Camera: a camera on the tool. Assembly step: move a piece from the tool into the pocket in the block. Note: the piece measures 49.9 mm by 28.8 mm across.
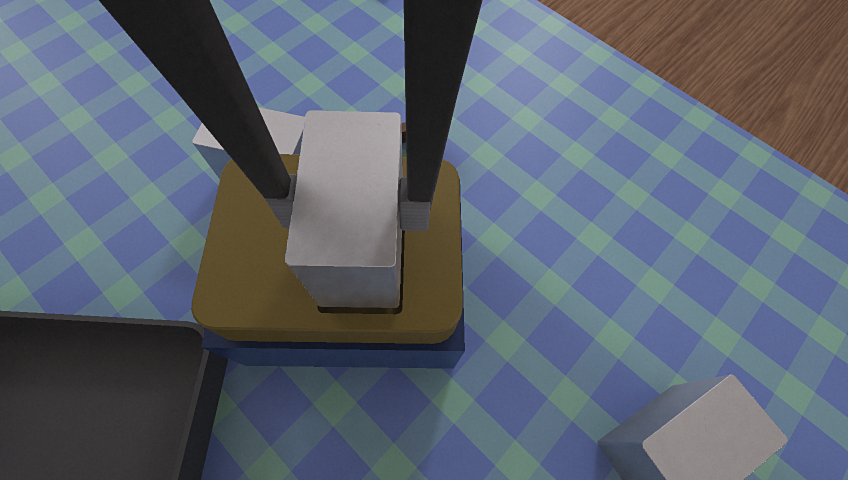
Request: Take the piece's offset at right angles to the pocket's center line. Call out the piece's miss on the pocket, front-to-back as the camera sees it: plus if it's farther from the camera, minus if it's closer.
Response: +1.2 mm
